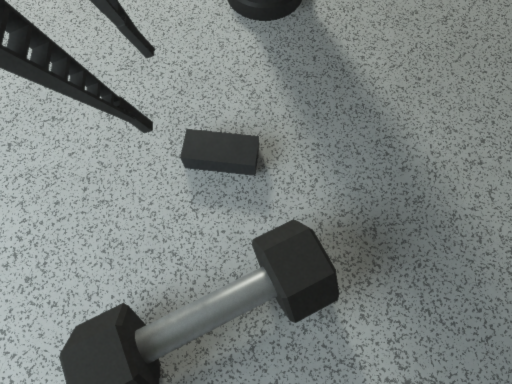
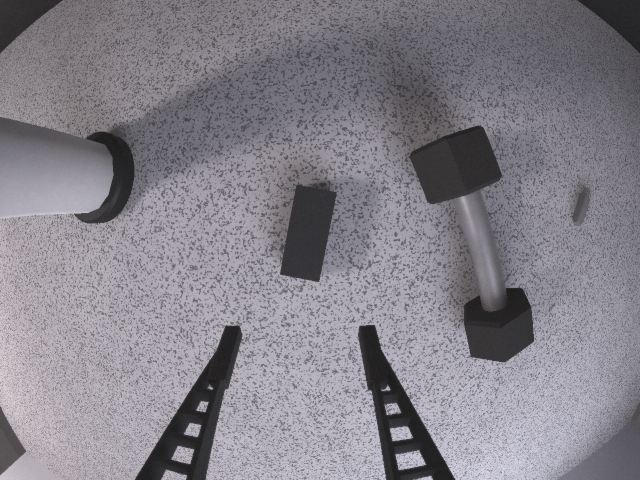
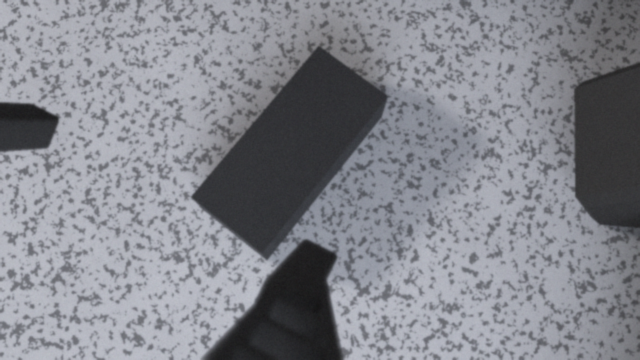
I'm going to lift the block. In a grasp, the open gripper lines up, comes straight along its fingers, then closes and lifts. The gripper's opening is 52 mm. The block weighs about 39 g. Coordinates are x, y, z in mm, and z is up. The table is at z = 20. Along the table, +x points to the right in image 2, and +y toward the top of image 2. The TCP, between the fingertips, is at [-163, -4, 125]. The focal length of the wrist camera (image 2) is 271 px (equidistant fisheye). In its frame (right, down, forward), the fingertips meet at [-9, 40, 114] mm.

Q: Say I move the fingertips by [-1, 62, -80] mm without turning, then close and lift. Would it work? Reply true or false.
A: false

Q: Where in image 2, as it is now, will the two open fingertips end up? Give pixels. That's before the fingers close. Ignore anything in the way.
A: [267, 200] and [341, 198]

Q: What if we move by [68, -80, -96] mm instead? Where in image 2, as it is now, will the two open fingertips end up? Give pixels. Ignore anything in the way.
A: [355, 368] and [412, 363]

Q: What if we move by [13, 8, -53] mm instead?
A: [283, 285] and [367, 283]
